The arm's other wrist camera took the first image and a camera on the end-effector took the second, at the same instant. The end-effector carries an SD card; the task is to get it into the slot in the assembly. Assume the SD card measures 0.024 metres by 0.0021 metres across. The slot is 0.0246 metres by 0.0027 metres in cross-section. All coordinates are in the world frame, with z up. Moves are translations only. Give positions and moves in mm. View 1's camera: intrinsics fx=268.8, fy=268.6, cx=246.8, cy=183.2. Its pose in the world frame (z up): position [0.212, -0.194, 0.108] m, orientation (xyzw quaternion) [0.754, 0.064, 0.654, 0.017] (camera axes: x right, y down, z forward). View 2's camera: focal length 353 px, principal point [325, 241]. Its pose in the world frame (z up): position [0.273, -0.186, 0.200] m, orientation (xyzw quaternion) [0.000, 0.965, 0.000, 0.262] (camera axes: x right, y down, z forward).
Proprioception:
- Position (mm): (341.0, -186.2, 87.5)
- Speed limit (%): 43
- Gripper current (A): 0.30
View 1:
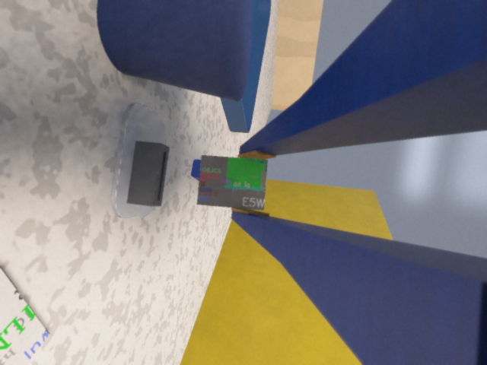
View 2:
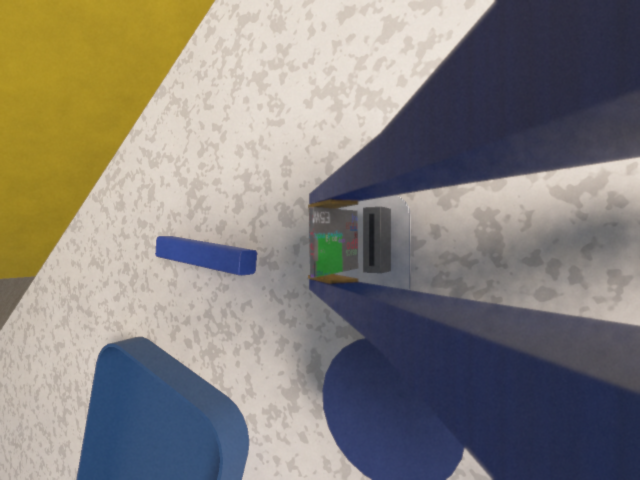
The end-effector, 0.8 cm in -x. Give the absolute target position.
(333.0, -186.2, 87.5)
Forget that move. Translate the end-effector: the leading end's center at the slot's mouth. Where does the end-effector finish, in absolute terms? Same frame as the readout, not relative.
(342.3, -186.2, 67.4)
